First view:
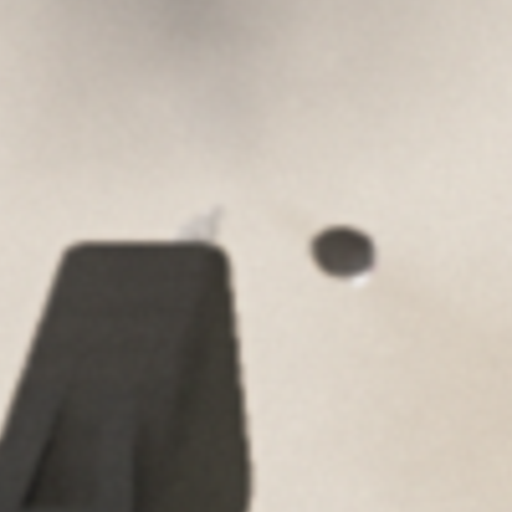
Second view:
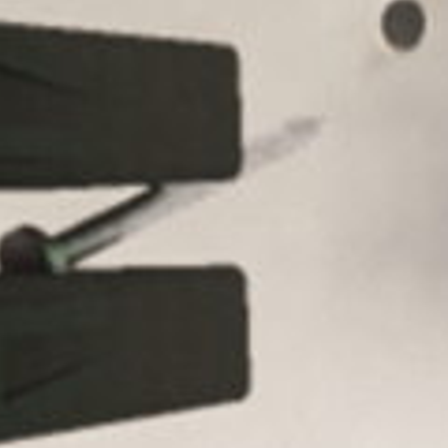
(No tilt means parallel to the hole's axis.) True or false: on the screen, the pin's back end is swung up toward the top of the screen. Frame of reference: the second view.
False

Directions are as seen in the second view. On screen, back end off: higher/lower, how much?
Lower, 19°

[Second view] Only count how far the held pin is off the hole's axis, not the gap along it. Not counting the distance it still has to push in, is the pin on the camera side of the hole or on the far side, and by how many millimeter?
On the far side, 4.5 mm.

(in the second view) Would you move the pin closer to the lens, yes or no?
Yes

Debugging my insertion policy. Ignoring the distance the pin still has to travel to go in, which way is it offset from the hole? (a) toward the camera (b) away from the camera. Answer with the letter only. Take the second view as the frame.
b

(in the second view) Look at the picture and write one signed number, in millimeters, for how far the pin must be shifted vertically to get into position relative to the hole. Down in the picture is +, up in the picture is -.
-7.6 mm

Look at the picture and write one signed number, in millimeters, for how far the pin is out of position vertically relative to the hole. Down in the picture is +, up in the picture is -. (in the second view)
+7.6 mm

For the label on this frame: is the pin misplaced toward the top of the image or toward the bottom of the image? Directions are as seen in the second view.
Bottom
